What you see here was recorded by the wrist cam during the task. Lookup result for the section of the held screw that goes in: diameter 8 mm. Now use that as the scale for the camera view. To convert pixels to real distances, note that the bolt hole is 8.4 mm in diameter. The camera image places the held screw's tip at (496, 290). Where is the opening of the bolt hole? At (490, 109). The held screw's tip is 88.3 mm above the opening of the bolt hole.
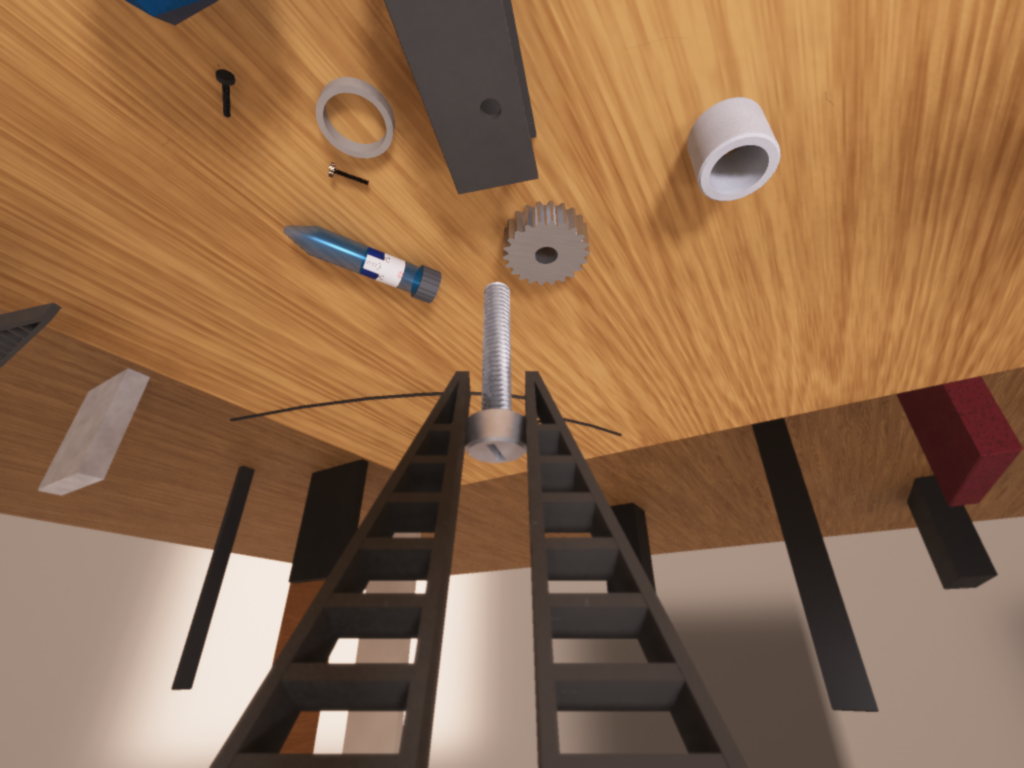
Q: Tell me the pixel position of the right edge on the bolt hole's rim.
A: (501, 109)
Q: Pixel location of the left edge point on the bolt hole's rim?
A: (479, 108)
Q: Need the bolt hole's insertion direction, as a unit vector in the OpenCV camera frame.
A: [0.00, -0.86, 0.50]
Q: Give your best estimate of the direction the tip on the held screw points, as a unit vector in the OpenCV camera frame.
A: [-0.01, -0.86, 0.52]
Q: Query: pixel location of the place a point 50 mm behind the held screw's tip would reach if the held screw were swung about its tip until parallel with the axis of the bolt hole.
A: (493, 444)
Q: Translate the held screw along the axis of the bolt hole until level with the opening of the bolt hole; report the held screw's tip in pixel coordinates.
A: (500, 120)
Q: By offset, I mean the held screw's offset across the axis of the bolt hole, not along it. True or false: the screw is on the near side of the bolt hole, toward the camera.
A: False
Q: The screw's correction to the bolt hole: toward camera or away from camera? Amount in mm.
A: Toward camera, 4.0 mm.
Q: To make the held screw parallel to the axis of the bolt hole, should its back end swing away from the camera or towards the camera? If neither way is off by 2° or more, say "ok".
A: ok
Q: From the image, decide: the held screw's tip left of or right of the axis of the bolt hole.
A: right
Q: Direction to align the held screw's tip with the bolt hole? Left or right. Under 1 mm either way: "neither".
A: left
